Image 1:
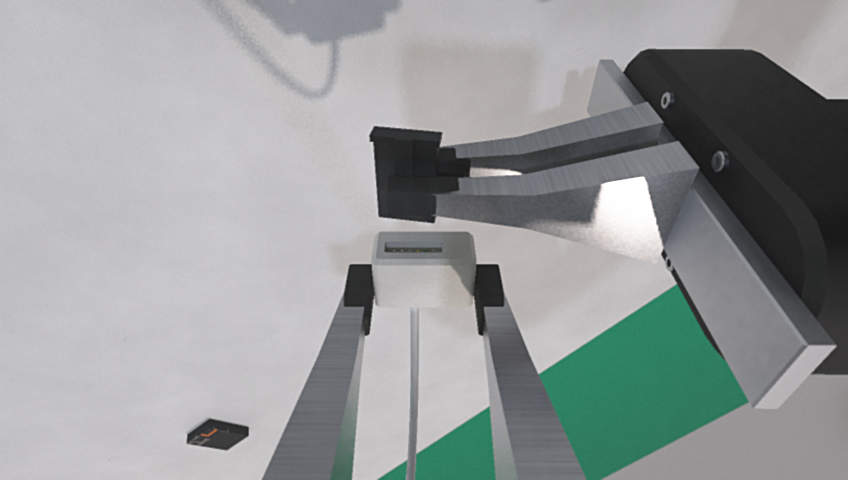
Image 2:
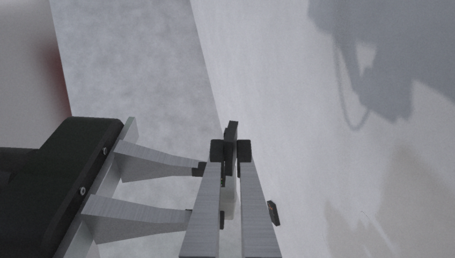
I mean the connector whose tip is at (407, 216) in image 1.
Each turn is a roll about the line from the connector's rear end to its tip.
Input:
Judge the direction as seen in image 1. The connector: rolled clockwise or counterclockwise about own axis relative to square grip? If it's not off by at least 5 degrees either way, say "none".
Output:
clockwise
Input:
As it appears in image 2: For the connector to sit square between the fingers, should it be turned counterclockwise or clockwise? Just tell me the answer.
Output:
counterclockwise
